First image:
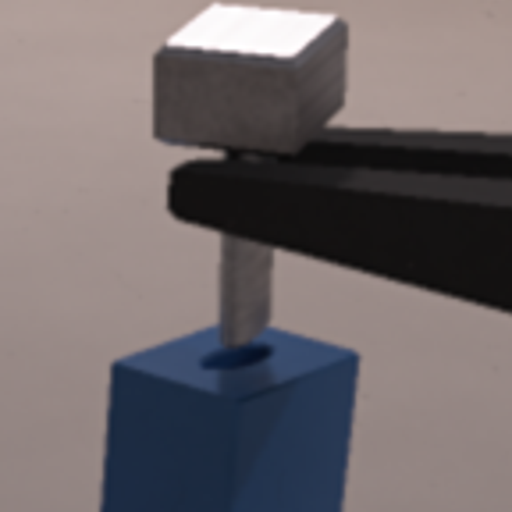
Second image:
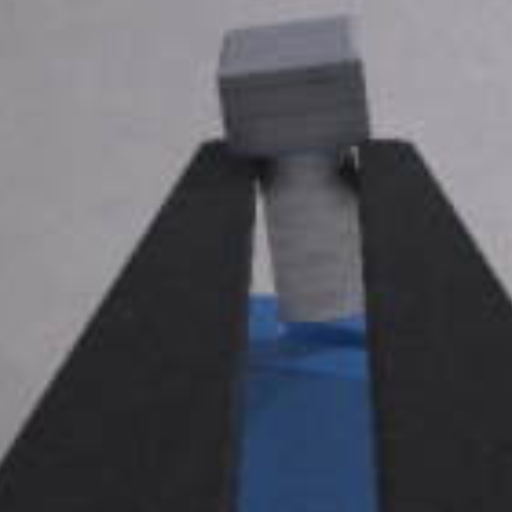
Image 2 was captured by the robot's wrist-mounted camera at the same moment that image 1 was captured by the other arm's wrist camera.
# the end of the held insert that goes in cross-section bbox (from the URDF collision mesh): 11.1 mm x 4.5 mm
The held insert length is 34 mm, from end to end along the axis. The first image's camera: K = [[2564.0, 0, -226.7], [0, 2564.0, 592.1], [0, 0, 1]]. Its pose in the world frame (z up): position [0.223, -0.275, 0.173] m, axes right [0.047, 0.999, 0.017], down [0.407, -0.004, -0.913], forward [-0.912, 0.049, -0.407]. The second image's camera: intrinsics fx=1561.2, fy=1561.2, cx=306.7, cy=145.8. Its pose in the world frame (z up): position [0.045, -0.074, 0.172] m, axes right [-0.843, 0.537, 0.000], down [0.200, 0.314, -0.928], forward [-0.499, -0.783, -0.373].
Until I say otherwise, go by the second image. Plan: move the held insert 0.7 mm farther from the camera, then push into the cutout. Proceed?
No. Tilt the held insert's upper end 7° right, pivoting on its lower end. Twist it 15° clockwise, as seen from its upper end. Then make that move, and push it straight in.
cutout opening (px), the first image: (236, 356)
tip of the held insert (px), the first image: (244, 331)
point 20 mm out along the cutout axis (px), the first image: (253, 179)
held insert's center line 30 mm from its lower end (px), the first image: (251, 66)
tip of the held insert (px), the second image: (326, 315)
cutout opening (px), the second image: (327, 336)
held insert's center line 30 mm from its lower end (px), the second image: (293, 73)
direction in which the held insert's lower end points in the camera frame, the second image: [0.12, 0.93, 0.34]
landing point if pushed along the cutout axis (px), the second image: (325, 339)
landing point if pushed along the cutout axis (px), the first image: (242, 358)
